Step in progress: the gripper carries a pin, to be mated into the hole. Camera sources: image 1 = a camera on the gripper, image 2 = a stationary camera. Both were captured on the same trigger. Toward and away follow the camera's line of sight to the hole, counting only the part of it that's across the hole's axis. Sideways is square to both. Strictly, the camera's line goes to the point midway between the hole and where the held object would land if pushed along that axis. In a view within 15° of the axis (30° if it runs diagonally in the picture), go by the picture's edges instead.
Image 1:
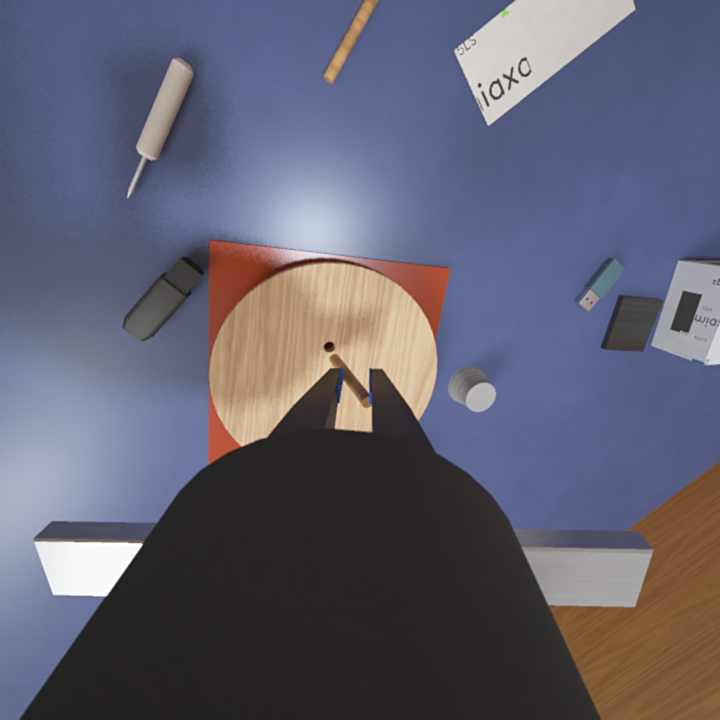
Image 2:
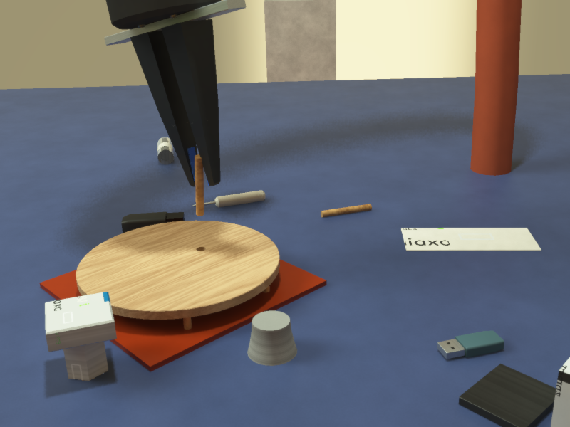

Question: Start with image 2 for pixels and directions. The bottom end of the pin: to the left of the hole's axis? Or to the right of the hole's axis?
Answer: Right
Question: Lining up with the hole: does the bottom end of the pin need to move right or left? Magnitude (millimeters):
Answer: 1 mm left
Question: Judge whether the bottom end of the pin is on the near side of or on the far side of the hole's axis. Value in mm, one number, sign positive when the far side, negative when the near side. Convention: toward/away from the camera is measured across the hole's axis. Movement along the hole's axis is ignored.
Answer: 3
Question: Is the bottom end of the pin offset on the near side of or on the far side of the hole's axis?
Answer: Far side
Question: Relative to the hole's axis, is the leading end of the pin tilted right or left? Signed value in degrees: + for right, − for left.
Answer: -3
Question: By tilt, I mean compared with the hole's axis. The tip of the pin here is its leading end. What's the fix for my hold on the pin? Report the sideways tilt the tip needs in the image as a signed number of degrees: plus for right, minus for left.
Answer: 3°
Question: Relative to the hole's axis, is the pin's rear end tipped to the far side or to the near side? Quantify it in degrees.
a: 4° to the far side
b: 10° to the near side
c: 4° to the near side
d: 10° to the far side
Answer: b
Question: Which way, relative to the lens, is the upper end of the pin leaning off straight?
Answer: Toward the lens
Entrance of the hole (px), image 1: [329, 347]
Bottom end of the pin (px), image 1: [334, 358]
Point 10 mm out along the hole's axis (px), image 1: [331, 352]
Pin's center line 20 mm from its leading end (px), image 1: [347, 375]
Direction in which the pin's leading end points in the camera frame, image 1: [-0.37, -0.42, 0.83]
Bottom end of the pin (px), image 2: [200, 214]
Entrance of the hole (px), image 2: [201, 248]
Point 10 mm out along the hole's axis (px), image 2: [200, 236]
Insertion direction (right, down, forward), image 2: [0.03, 0.92, 0.38]
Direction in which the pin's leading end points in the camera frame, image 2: [-0.05, 0.85, 0.53]
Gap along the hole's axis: 27 mm
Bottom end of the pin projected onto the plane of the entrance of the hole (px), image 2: [202, 247]
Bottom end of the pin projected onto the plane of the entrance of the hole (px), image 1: [327, 342]
